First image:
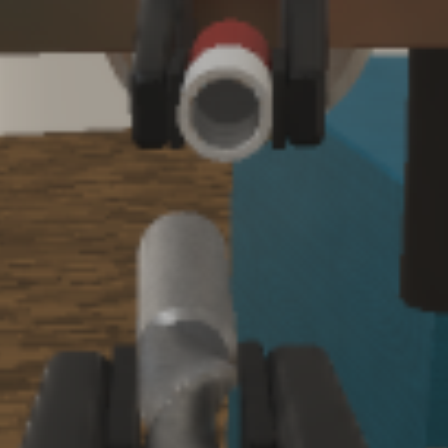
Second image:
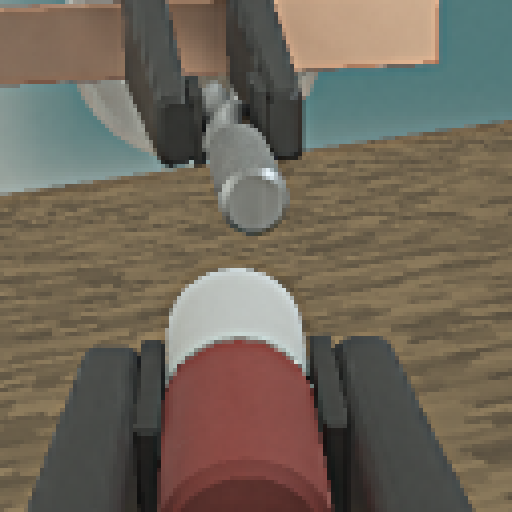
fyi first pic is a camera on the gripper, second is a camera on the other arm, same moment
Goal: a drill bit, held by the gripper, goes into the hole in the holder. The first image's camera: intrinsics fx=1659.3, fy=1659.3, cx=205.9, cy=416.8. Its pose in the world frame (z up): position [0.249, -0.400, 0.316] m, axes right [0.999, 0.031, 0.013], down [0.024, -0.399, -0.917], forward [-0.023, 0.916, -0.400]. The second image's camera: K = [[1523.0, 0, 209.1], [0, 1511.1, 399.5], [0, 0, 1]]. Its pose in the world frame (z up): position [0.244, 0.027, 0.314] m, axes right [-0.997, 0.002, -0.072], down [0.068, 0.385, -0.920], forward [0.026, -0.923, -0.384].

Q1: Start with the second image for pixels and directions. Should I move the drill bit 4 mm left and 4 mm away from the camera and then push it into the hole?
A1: Not yet. That move goes the wrong way. Tilt the drill bit's tail end 3 degrees right and 2 degrees towards the camera, pivoting on its leading end. Shift the drill bit 4 mm left and 4 mm towards the camera. Then push it straight in.
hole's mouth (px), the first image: (225, 115)
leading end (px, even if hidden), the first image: (182, 251)
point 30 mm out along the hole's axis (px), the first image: (221, 158)
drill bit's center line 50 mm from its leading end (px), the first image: (190, 413)
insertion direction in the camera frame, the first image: [0.03, -0.38, 0.93]
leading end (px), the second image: (255, 203)
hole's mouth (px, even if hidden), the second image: (235, 331)
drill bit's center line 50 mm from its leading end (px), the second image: (231, 136)
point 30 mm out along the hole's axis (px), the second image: (230, 248)
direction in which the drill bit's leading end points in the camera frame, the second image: [0.06, 0.37, -0.93]
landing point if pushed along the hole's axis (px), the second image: (272, 361)
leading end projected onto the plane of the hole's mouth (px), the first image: (199, 139)
